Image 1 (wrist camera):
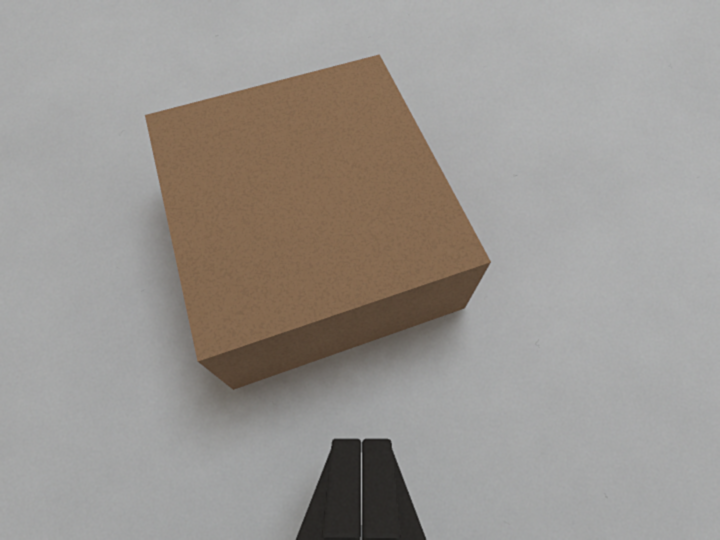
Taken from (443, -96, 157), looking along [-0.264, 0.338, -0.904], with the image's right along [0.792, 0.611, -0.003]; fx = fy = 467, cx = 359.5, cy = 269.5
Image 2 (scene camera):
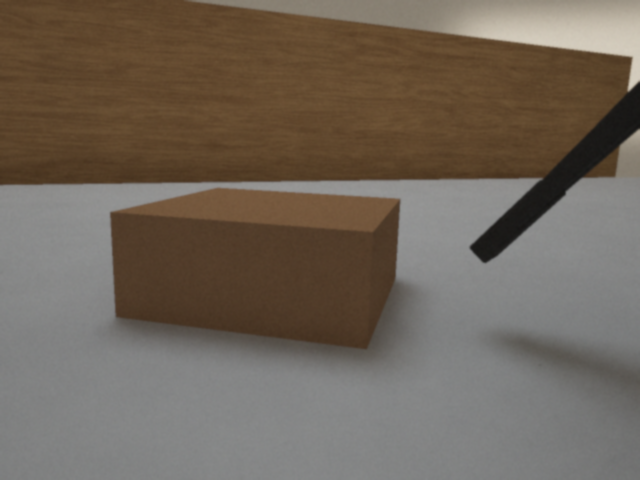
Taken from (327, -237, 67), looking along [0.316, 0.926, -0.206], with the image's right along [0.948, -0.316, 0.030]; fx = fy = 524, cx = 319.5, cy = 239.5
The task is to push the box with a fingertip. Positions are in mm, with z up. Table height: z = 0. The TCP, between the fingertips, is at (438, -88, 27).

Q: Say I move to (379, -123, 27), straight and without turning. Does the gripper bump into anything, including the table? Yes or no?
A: No

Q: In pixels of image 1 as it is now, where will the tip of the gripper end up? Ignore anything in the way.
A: (108, 418)

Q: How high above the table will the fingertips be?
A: 27 mm
